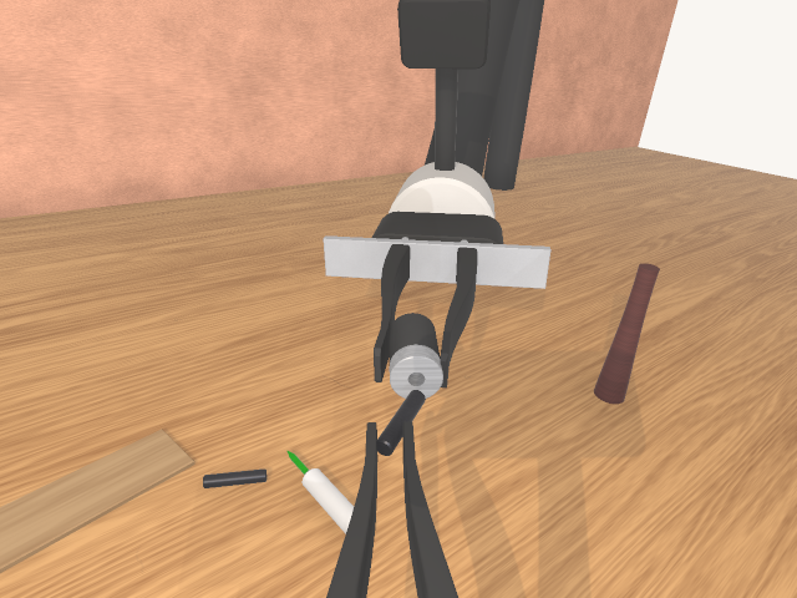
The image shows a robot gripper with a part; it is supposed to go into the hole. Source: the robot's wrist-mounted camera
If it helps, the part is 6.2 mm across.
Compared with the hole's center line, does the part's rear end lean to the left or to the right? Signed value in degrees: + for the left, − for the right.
25
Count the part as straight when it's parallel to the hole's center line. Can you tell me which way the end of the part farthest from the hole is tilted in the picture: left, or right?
Left
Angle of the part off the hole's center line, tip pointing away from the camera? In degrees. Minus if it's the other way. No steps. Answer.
3
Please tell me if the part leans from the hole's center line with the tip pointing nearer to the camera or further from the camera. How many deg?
further, 3°
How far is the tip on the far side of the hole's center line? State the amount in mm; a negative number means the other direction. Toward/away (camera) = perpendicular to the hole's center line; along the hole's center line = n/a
-1.0
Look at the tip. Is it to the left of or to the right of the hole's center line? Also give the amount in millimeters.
0.0 mm
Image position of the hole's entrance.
[416, 379]
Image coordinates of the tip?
[418, 396]
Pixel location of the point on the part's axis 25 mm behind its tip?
[388, 440]
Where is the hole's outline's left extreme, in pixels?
[408, 380]
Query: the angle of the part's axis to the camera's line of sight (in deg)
42°
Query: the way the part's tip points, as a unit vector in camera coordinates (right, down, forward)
[0.40, -0.40, 0.82]
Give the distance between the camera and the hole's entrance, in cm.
19.6 cm
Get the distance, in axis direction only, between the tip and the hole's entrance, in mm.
11.6 mm
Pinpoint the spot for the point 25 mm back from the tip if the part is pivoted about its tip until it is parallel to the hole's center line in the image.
[422, 445]
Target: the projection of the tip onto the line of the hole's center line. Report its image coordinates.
[418, 398]
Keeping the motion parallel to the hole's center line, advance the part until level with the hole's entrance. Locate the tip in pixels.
[416, 377]
